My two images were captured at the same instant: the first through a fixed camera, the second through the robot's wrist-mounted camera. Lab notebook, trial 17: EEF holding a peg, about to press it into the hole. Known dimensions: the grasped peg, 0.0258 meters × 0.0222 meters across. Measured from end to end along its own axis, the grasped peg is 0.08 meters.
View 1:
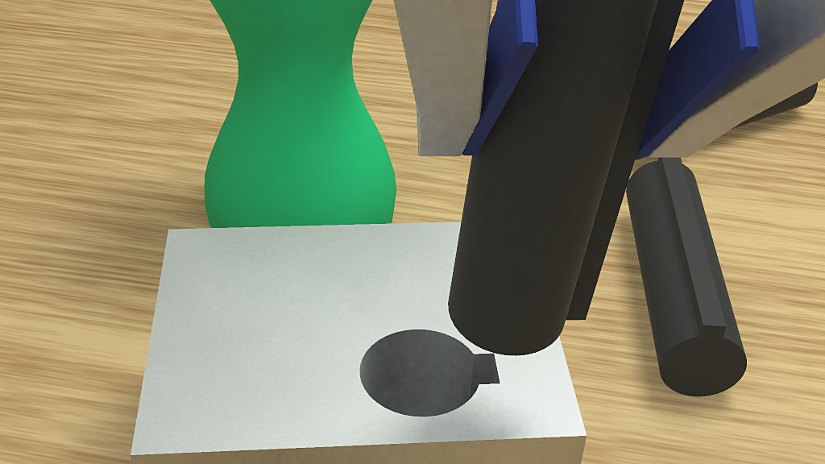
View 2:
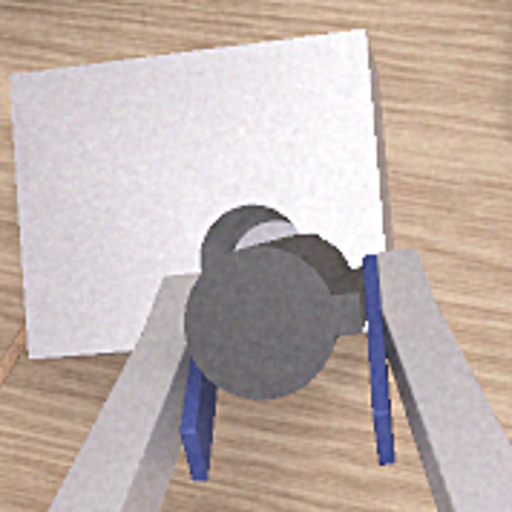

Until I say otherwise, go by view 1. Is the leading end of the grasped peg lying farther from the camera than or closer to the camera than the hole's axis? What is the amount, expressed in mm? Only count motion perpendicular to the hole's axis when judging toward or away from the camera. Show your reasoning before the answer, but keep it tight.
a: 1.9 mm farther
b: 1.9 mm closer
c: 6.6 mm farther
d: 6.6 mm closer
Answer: Tip at (506, 309), hole at (420, 371)
Gap along the axis ≈ 25.2 mm
Pushed straight in, it lands at (496, 401)
Its miss has a component of 23.5 px closer to the camera
Scale that way ≈ 3.54 px/mm
Offset = 23.5 / 3.54 = 6.6 mm
Answer: d
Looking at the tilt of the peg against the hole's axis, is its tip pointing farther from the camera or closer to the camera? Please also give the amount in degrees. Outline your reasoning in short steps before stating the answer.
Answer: Tip at (506, 309)
50 mm back along its center line: (554, 96)
If it were straight, that would be at (533, 75)
The difference has a component of 17.6 px closer to the camera
At about 3.2 px/mm, that's 17.6 / 3.2 = 5.5 mm
Its back end leans asin(5.5 / 50) = 6° that way, so its tip points farther from the camera
Answer: farther, 6°
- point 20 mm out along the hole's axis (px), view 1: (423, 299)
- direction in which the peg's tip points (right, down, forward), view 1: [-0.08, 0.71, 0.70]
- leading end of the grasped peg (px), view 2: (302, 286)
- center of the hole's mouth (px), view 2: (251, 258)
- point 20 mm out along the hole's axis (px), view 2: (235, 251)
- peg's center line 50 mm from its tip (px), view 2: (279, 306)
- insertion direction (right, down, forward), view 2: [0.17, 0.04, 0.98]
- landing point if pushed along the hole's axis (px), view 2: (316, 292)
